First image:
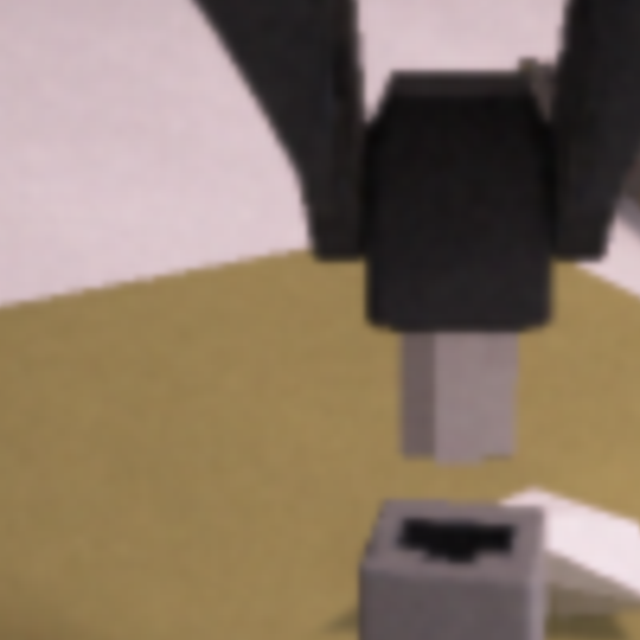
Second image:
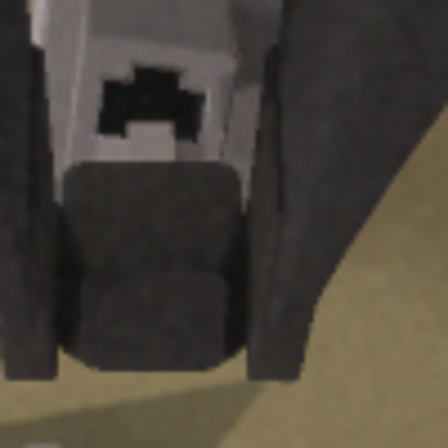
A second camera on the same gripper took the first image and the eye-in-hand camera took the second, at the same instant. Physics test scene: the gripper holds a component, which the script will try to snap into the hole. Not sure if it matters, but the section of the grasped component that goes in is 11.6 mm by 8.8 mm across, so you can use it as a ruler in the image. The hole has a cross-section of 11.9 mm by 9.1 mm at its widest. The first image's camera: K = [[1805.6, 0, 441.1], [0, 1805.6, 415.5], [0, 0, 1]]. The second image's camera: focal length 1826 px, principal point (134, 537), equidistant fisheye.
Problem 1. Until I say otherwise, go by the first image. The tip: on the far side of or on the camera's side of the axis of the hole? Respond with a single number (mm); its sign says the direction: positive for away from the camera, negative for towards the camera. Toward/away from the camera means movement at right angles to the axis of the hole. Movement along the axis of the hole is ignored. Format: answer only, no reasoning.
3.1
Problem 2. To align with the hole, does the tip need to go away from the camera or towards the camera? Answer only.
towards
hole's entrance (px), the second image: (151, 113)
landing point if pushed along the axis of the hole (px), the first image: (457, 523)
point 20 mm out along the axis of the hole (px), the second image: (152, 180)
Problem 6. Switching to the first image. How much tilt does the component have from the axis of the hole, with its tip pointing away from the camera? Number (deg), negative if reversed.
0
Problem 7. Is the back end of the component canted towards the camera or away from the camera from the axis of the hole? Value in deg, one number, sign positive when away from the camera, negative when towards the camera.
0
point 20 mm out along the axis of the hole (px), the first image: (456, 358)
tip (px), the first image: (458, 443)
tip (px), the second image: (149, 168)
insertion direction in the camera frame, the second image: [0.00, -0.56, 0.83]
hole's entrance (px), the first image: (455, 536)
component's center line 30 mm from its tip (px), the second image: (152, 285)
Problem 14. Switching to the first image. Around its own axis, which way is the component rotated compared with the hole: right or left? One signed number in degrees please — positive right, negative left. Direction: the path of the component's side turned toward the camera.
8
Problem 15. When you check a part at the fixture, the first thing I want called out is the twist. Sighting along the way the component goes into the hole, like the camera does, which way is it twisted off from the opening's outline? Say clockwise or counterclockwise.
counterclockwise
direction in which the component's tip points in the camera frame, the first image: [0.00, 0.92, 0.40]
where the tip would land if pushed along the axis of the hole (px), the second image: (149, 138)
